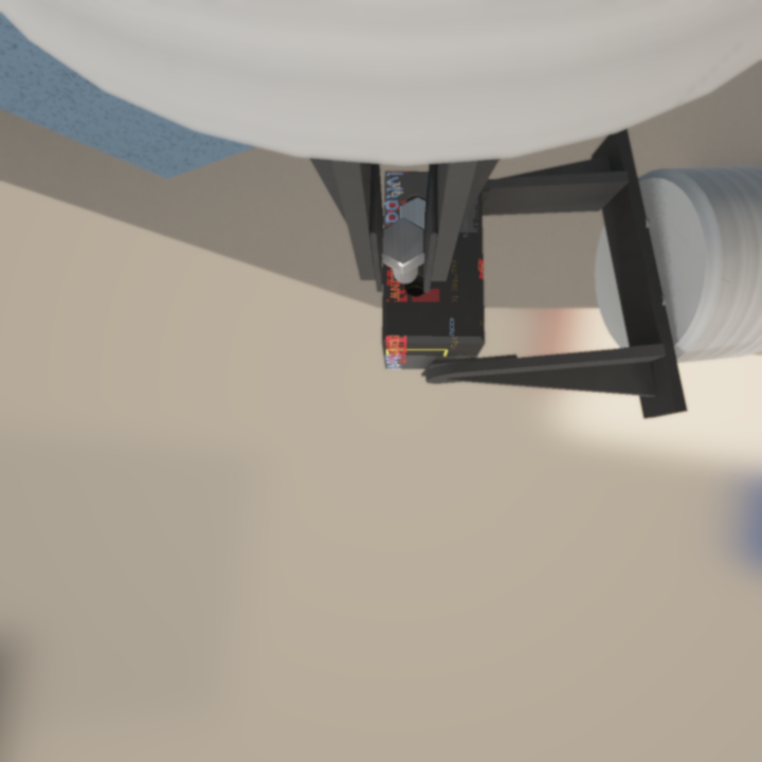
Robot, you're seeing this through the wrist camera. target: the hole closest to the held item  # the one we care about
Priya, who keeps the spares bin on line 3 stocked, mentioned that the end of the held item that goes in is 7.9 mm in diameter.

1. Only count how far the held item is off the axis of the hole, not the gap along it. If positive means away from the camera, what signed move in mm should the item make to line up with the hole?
-1.1 mm
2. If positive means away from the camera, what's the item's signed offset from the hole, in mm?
+1.1 mm
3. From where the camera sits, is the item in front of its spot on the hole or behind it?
behind
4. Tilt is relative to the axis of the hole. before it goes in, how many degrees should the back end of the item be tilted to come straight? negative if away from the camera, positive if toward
-11.5°
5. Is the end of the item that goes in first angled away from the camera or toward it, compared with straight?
away
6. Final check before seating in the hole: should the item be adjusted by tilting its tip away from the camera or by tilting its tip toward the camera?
It should be adjusted by tilting its tip 11.5° toward the camera.
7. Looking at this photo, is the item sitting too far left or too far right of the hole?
It's sitting too far left.
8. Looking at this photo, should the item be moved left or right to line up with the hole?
It should be moved right.
